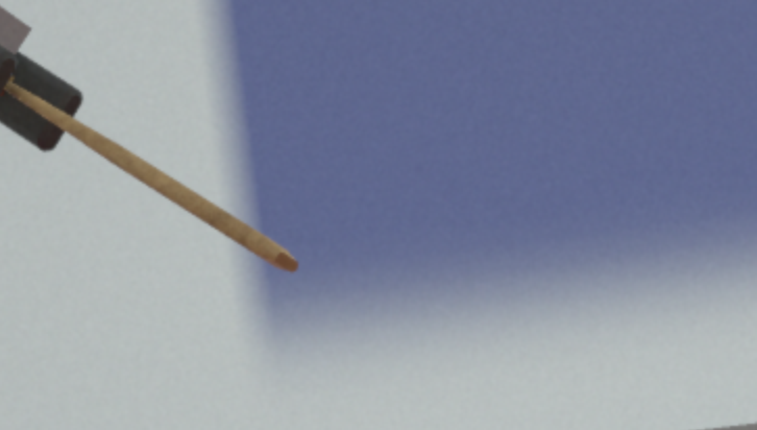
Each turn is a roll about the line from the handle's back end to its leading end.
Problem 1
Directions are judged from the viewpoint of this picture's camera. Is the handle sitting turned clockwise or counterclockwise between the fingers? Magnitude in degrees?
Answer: Clockwise, 4 degrees
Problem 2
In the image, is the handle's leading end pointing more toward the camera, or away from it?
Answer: Toward
